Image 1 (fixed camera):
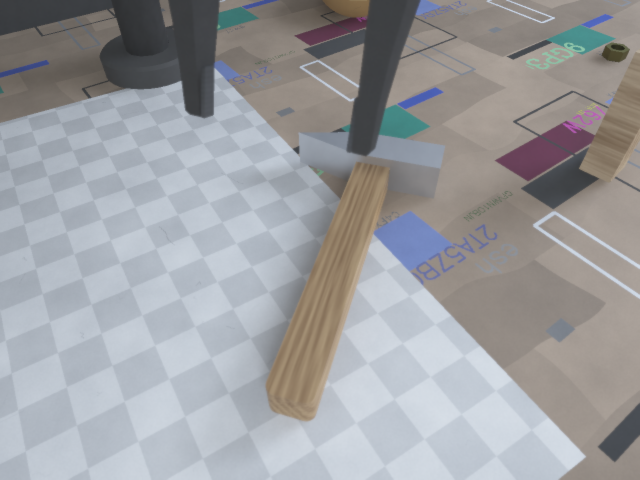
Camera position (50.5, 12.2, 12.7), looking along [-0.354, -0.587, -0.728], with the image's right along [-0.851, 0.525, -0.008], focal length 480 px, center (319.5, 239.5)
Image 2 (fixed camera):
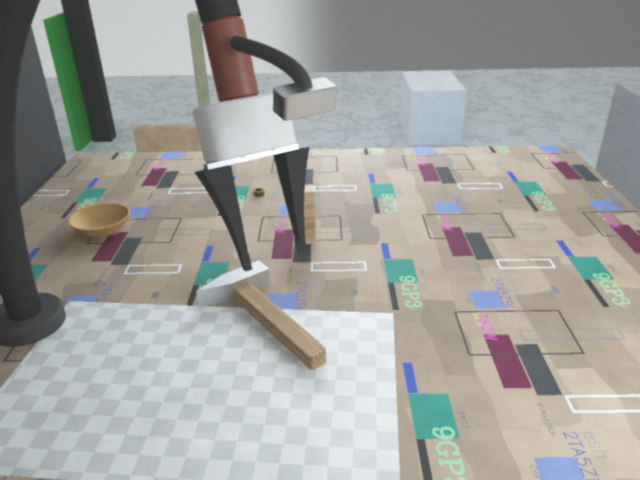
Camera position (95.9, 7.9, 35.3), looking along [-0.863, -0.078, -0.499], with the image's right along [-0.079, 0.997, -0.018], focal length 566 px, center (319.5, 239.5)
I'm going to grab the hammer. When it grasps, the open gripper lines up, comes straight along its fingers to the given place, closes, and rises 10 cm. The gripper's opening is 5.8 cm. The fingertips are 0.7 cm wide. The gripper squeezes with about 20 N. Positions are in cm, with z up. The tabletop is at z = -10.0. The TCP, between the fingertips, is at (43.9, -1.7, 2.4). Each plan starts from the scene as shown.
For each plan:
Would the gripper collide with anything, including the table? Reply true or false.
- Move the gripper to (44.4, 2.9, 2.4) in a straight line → false
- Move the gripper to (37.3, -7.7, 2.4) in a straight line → false
